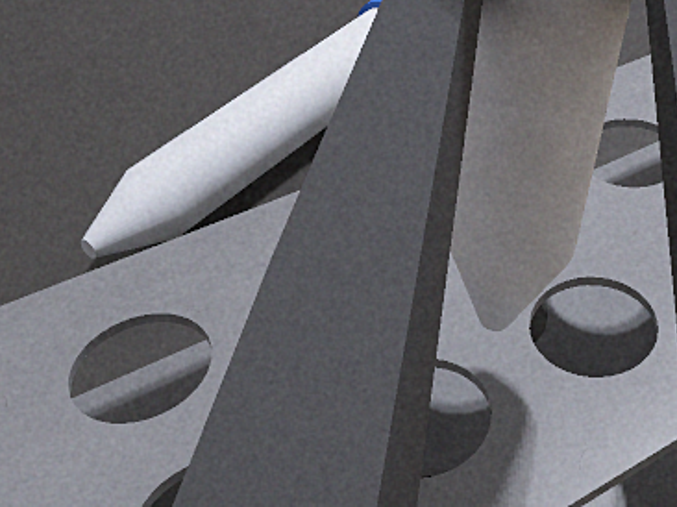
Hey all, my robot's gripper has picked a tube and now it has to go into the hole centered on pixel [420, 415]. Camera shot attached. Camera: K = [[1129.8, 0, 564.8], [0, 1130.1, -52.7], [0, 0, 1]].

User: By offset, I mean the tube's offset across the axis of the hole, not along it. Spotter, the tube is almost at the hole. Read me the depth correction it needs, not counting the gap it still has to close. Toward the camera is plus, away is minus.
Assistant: +8 mm

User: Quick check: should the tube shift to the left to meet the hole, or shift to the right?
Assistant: It should shift to the left.

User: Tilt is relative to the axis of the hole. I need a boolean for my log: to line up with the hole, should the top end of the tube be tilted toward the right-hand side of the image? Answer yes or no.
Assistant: no

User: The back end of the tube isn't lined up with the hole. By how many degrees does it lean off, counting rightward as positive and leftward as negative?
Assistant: +8°
